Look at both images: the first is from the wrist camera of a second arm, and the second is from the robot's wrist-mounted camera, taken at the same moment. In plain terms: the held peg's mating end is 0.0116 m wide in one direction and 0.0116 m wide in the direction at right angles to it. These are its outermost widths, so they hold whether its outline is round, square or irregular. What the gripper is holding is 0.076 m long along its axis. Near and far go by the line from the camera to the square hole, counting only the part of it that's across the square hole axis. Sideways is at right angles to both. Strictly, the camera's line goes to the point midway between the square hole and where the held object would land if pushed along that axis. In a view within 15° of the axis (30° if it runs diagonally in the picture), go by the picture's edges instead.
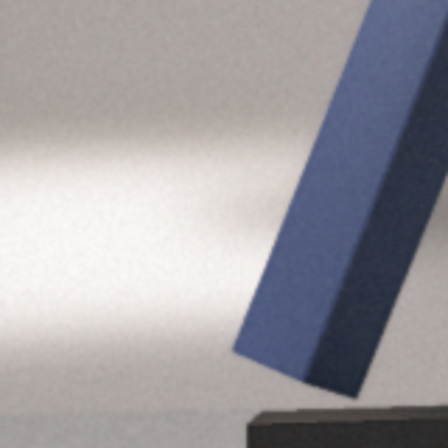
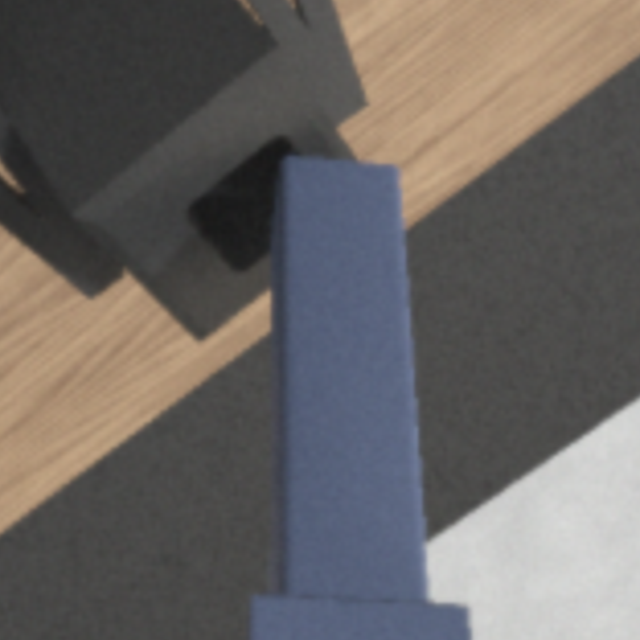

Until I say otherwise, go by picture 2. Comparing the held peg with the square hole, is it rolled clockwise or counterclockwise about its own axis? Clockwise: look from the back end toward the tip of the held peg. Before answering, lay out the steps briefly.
Across its tip, its midline runs from (275, 202) to (393, 211)
Matched to the square hole, that would run from (282, 228) to (387, 185)
So it's rolled about 34° clockwise
Answer: Clockwise
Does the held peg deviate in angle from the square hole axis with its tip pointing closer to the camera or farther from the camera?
Farther
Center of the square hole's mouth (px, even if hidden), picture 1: (347, 425)
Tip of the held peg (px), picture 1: (294, 376)
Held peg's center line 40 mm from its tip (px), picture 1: (427, 44)
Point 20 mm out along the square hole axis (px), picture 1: (341, 253)
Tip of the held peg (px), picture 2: (334, 207)
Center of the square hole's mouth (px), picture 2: (259, 206)
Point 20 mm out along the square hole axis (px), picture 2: (355, 334)
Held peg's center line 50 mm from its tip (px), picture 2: (347, 625)
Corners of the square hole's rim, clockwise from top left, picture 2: (179, 212), (282, 129), (334, 200), (238, 277)
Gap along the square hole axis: 5.9 mm
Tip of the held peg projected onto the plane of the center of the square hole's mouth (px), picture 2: (306, 172)
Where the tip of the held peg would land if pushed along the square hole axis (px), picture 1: (296, 427)
